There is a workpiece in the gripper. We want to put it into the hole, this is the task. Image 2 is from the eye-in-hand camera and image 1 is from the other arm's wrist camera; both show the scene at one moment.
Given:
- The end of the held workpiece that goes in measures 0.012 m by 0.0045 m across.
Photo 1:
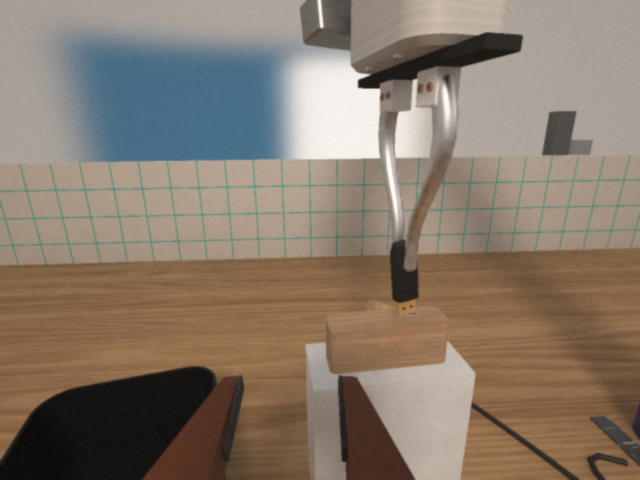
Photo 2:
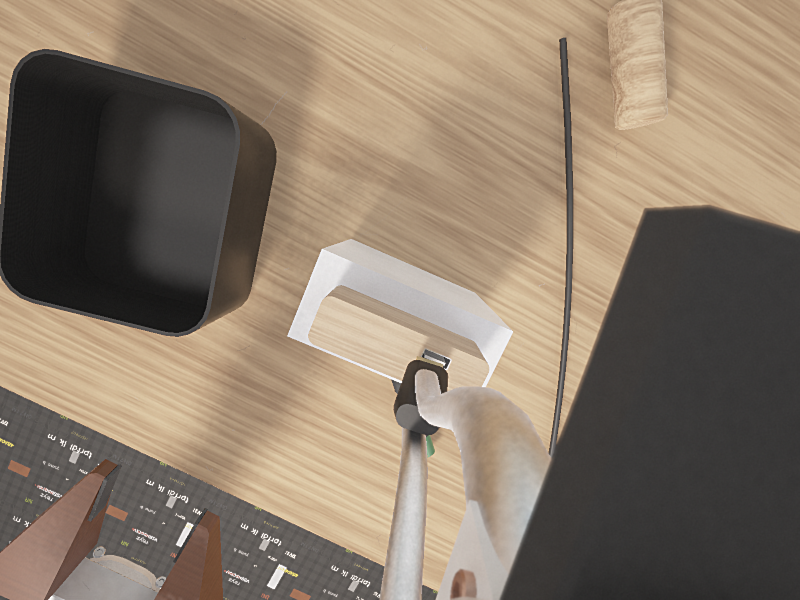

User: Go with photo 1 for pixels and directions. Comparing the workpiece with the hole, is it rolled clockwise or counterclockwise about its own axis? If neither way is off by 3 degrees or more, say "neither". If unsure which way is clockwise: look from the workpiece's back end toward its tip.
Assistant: counterclockwise

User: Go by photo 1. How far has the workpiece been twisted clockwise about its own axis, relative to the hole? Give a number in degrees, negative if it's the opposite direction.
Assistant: -8

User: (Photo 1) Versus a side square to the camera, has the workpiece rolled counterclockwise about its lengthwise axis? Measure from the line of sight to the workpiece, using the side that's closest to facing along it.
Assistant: yes

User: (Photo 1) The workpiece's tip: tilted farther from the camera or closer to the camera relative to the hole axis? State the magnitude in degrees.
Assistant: farther, 5 degrees

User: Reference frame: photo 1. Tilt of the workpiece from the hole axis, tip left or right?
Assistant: right

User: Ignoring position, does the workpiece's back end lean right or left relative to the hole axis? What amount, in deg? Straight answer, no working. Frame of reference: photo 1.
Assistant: left, 5 degrees

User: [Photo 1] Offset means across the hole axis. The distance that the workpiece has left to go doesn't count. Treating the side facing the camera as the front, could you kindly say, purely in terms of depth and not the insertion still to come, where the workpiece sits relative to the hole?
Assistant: In front of it

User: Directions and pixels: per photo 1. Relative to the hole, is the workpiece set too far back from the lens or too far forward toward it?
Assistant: Too far forward toward the lens, 3.4 mm.
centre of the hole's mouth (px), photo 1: (407, 313)
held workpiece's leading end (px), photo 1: (406, 313)
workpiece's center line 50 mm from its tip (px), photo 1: (403, 244)
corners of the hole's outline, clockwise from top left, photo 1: (397, 312), (414, 311), (417, 314), (400, 316)
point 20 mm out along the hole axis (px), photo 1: (409, 286)
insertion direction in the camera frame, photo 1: [0.01, 0.95, 0.30]
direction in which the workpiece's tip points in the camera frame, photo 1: [0.12, 0.93, 0.35]
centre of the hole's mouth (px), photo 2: (435, 359)
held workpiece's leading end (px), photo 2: (428, 364)
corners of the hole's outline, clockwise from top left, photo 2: (425, 349), (450, 359), (446, 369), (420, 358)
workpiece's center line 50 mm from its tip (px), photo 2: (418, 418)
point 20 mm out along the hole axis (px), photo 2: (439, 376)
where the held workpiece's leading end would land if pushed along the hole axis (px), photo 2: (428, 362)
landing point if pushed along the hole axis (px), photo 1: (405, 316)

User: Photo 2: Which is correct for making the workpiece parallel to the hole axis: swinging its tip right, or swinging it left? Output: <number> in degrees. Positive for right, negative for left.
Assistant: -7

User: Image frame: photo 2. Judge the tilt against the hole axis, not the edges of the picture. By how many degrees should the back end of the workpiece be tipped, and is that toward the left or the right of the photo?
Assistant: 7°, toward the right.
